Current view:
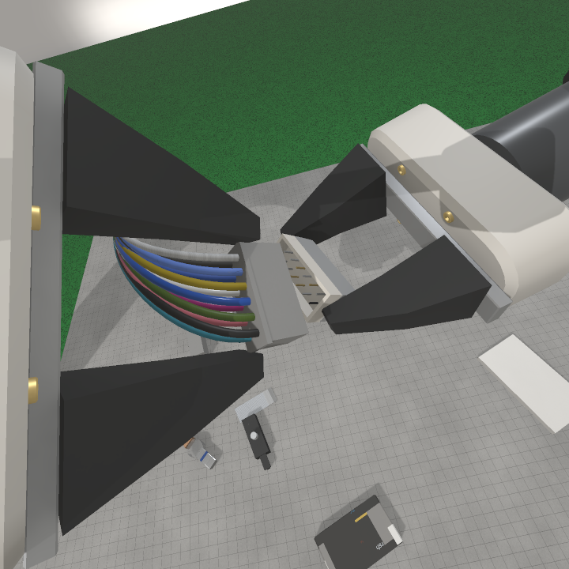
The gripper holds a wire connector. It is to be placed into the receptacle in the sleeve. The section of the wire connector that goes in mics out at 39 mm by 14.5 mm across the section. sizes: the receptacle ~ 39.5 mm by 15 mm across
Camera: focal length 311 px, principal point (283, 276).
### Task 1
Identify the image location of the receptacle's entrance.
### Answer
(294, 276)

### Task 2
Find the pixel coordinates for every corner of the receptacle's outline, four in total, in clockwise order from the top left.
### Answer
(282, 238), (326, 294), (307, 317), (267, 260)

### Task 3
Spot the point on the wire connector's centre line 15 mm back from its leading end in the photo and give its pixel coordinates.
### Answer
(253, 295)

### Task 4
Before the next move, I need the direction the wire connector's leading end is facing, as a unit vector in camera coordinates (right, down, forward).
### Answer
[0.80, -0.05, 0.60]

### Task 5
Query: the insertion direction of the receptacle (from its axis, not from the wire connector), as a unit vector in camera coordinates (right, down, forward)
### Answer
[0.71, 0.05, 0.70]

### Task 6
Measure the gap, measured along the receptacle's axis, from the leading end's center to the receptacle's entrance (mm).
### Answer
18 mm

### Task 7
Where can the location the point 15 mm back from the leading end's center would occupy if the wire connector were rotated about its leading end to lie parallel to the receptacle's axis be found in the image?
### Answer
(256, 292)

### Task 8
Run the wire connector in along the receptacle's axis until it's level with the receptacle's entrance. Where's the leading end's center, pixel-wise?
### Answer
(312, 293)

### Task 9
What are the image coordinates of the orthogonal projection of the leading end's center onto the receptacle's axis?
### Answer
(266, 273)

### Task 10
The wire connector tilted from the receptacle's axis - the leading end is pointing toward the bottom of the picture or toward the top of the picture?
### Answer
Up

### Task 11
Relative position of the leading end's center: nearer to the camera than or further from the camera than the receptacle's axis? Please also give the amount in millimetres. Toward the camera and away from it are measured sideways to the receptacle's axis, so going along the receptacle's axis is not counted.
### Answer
Nearer, 12 mm

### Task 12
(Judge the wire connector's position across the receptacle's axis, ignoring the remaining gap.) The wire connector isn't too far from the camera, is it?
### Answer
No, it isn't.

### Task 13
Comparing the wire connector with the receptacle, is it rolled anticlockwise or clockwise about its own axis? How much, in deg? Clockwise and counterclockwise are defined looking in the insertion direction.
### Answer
Clockwise, 21°

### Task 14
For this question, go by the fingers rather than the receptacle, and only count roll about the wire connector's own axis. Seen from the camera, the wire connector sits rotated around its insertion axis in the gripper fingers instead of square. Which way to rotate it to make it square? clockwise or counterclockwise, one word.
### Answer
clockwise

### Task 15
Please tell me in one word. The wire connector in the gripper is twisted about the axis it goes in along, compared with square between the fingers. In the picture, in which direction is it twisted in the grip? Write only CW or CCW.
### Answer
CCW

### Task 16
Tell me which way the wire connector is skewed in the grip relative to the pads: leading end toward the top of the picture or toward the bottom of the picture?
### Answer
Up

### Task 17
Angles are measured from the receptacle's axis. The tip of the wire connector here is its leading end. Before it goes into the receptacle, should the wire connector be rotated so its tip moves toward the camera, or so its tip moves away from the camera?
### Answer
It should be rotated so its tip moves away from the camera.

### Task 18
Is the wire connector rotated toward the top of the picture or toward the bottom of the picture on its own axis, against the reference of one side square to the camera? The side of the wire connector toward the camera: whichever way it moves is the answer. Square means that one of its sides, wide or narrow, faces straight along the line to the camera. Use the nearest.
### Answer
Up
